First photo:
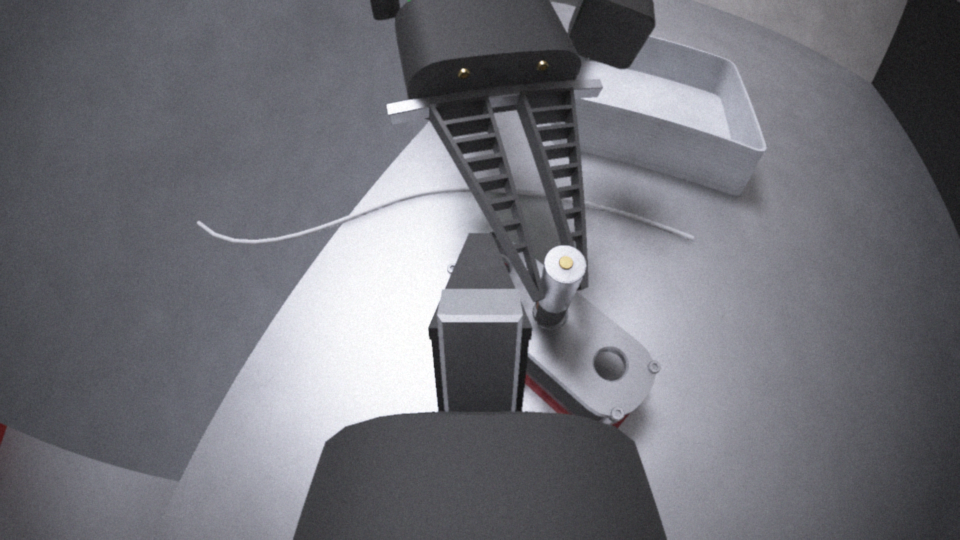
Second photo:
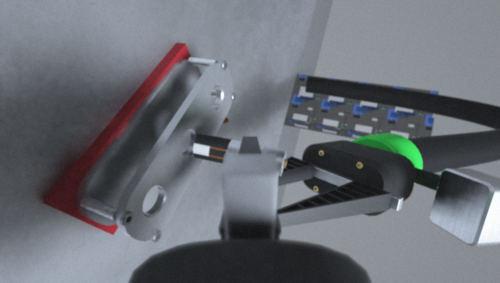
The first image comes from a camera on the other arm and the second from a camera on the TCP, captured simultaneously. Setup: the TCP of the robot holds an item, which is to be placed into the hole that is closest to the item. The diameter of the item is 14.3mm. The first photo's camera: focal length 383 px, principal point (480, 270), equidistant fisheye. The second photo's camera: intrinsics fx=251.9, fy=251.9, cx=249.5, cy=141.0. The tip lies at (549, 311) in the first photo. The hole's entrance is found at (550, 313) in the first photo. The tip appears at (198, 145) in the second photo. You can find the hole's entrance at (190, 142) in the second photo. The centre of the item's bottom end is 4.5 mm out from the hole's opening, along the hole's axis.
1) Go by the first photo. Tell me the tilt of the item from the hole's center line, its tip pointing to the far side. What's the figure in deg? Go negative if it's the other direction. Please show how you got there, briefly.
If it were straight, the item would be seen about 28° from end-on
It's seen about 20° from end-on
Its tail end leans 28 - 20 = 8° to the near side, so its tip points to the far side
=> 8
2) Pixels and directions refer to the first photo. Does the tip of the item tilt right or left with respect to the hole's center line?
left
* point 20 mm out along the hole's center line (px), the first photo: (555, 291)
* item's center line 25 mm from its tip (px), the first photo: (556, 291)
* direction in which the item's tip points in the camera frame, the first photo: [0.06, 0.42, 0.91]
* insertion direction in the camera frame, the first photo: [0.05, 0.55, 0.84]
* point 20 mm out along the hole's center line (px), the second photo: (220, 149)
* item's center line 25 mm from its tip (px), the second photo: (239, 154)
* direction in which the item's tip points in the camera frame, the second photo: [-0.96, -0.19, 0.19]
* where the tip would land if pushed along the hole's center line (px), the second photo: (191, 143)
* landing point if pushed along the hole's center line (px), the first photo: (548, 315)
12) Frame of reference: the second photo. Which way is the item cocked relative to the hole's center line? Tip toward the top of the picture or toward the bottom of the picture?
down
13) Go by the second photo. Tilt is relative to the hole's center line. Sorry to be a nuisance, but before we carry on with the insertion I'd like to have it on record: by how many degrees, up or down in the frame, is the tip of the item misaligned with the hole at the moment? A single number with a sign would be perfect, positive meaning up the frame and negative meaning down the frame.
-2°
